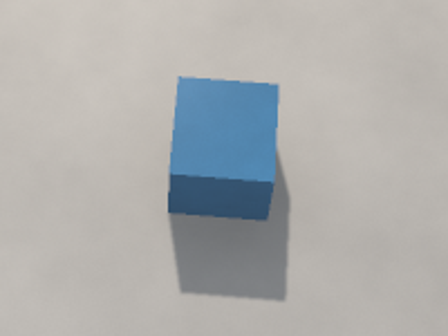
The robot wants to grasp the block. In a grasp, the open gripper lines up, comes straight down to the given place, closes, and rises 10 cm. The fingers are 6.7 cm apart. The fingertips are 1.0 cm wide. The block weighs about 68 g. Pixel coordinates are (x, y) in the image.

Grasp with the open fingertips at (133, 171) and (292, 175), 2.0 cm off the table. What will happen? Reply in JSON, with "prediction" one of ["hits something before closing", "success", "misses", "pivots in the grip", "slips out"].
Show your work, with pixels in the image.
Way in: clear.
The fingers overlap it by 1.8 cm from their tips.
Width at the pads: 4.3 cm
Once gripped, the pads press on it head-on.
Weight: about 68 g
Center of mass: (223, 149), 1.2 cm horizontally from the middle of where it's gripped
The pads can hold that.
Answer: {"prediction": "success"}
